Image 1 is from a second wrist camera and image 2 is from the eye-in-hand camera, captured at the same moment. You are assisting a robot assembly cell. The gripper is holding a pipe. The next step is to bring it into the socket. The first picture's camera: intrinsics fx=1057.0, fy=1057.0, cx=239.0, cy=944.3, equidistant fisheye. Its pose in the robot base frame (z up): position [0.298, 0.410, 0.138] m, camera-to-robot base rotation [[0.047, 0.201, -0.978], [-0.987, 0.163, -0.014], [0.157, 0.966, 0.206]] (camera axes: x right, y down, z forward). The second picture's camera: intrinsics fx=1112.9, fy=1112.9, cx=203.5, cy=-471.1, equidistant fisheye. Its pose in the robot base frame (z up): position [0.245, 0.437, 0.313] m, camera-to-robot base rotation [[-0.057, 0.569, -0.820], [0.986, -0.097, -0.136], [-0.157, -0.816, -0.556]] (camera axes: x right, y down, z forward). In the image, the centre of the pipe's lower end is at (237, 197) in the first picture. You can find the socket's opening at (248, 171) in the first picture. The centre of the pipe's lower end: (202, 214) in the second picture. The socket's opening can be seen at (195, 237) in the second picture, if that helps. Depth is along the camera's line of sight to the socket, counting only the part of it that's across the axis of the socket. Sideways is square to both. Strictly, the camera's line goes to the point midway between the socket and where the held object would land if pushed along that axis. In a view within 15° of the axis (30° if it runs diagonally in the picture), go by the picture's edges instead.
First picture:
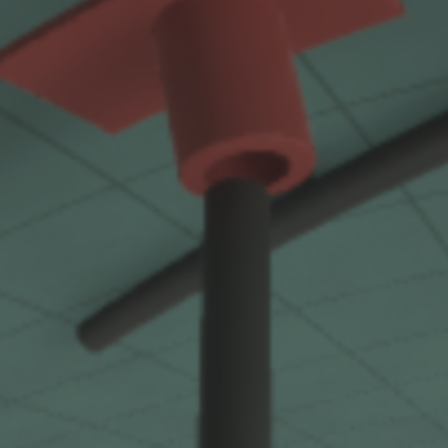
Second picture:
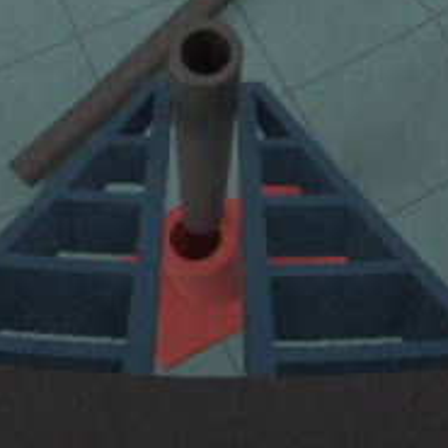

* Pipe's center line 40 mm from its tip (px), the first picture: (235, 425)
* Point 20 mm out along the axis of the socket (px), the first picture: (271, 289)
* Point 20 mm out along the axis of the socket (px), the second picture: (180, 208)
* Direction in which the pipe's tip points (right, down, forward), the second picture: [0.00, 0.70, 0.71]
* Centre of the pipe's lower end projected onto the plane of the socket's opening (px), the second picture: (203, 216)
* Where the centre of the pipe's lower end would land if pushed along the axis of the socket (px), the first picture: (235, 190)

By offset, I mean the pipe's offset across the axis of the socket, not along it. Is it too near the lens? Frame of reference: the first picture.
No

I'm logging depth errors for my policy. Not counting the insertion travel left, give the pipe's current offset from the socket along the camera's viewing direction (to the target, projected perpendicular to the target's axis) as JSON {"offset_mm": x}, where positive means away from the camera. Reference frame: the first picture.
{"offset_mm": 5}

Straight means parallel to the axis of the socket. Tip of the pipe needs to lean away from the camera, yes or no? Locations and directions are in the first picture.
No

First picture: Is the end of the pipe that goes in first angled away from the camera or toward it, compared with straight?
away
